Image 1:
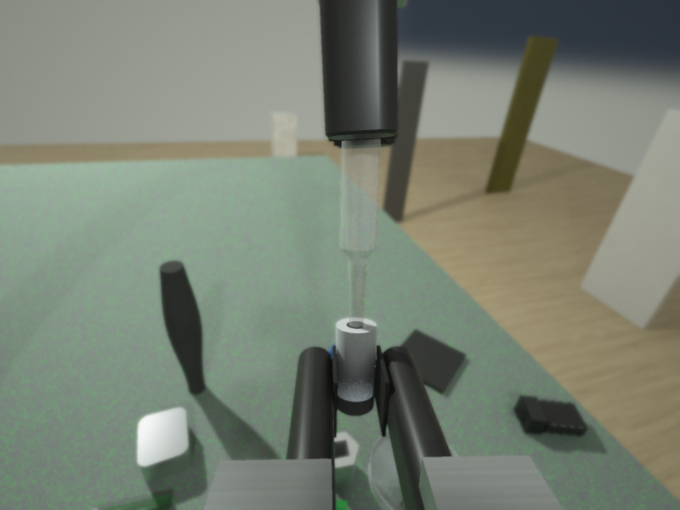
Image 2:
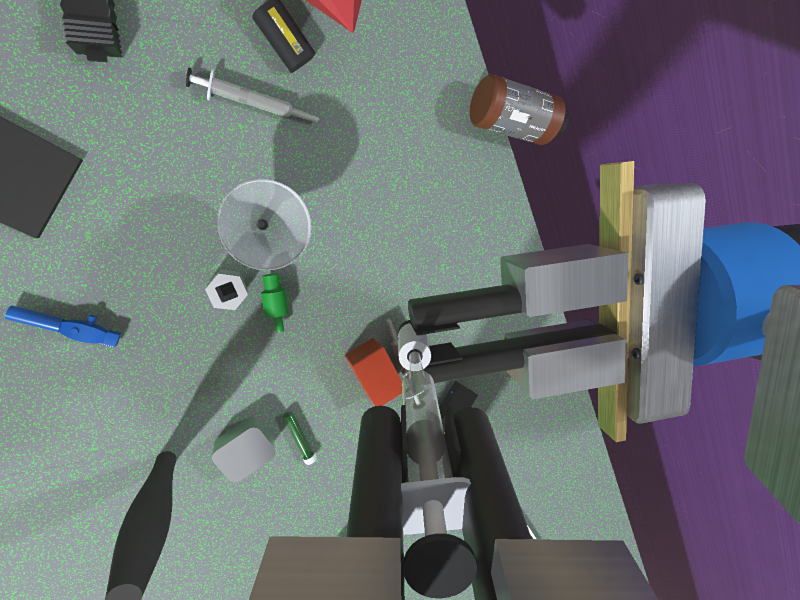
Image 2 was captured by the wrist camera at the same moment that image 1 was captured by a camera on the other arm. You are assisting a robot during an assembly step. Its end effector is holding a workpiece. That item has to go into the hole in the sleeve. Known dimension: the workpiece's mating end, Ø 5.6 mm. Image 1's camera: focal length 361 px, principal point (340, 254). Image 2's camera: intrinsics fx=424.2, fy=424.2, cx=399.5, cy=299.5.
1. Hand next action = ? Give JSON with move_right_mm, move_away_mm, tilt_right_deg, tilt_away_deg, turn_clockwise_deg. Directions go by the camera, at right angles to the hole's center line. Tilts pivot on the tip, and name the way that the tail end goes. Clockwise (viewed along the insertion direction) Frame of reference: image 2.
{"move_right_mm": 0.0, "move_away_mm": 0.0, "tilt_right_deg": 0, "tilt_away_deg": 0, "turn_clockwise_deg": 0}
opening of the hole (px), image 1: (356, 324)
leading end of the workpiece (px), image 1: (356, 324)
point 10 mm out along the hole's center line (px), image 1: (357, 294)
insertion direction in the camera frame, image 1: [-0.01, 0.98, 0.19]
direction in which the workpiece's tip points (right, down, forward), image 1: [-0.02, 0.98, 0.19]
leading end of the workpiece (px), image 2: (414, 356)
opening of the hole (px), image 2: (414, 356)
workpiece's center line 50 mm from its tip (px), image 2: (422, 424)
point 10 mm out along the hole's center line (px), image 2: (416, 366)
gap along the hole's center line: 0.02 cm
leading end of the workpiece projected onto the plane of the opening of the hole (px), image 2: (414, 356)
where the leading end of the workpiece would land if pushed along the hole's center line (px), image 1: (356, 324)
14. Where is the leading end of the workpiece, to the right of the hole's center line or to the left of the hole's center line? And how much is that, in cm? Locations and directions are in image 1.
0.00 cm
